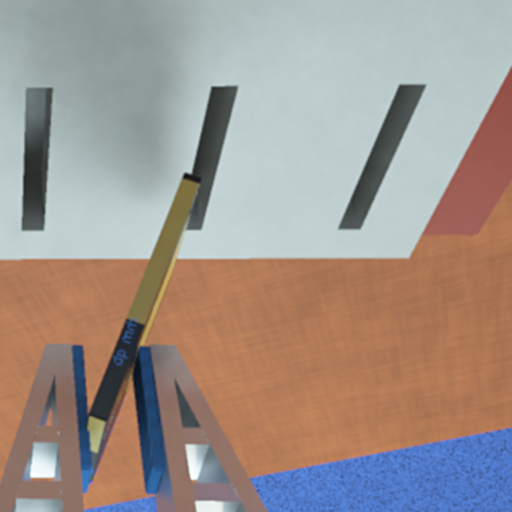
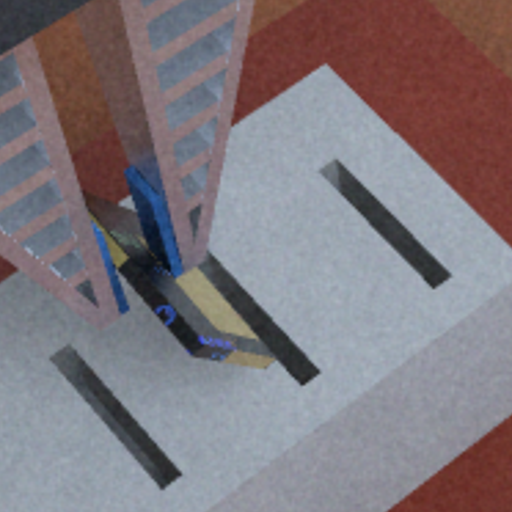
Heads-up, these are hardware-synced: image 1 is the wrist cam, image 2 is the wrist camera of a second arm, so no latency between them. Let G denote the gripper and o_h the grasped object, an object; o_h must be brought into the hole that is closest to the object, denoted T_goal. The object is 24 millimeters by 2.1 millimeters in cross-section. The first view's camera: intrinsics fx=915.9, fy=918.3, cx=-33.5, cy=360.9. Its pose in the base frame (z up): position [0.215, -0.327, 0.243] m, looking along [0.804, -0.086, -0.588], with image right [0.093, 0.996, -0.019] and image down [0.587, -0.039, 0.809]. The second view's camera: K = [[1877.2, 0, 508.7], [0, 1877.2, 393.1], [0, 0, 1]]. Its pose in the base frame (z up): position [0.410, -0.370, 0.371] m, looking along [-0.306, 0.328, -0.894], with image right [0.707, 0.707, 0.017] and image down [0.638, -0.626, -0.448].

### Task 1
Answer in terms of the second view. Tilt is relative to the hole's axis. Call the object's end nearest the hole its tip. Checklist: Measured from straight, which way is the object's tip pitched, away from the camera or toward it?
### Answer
The tip is pitched 22° away from the camera.
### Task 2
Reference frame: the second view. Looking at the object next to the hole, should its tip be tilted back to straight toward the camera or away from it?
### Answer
Its tip should be tilted back toward the camera.
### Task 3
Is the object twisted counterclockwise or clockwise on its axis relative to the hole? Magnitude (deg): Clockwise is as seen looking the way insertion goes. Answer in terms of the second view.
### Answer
1° clockwise
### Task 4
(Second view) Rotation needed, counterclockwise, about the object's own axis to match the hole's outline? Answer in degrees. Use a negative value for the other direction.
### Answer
1
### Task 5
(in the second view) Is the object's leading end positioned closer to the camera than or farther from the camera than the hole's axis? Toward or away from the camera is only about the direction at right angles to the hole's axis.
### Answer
closer
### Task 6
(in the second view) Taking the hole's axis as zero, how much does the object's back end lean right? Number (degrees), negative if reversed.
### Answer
-14
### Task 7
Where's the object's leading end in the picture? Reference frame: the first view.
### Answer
(177, 228)
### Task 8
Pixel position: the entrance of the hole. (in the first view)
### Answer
(206, 164)
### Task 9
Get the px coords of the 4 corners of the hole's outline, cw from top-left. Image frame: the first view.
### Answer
(211, 86), (238, 85), (201, 230), (178, 230)
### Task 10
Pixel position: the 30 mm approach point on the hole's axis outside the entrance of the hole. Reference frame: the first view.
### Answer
(241, 342)
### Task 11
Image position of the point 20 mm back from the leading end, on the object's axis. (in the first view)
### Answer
(124, 363)
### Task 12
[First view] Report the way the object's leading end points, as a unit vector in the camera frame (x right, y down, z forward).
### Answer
[0.39, -0.85, 0.34]
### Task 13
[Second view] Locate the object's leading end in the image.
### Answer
(211, 294)
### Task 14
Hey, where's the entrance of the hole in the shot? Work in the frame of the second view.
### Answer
(253, 316)
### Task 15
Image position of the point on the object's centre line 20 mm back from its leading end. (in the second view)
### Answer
(162, 280)
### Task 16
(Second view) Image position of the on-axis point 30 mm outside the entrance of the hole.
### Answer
(227, 195)
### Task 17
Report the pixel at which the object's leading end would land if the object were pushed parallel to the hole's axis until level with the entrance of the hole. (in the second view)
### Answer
(222, 338)
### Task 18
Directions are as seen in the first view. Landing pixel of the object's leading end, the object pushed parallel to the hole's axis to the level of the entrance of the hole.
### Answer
(167, 164)
